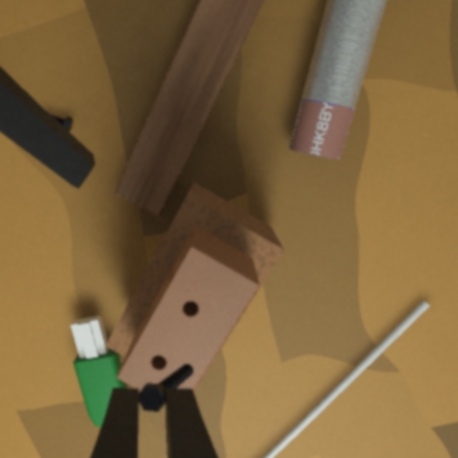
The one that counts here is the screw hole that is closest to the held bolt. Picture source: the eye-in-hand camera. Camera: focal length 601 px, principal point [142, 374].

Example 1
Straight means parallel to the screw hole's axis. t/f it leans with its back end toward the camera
true
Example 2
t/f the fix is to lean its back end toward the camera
false
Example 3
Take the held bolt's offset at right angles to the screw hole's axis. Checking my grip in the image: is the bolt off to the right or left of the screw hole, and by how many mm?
Right, 1.4 mm
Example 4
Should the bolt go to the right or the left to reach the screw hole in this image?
The left
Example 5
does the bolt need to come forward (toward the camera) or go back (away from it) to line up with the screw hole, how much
forward, 3.1 mm
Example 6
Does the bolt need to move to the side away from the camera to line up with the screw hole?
No
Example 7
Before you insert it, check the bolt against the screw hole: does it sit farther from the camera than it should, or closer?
Farther
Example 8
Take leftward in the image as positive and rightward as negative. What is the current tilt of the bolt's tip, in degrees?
-13°
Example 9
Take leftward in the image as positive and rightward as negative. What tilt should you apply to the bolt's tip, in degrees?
13°
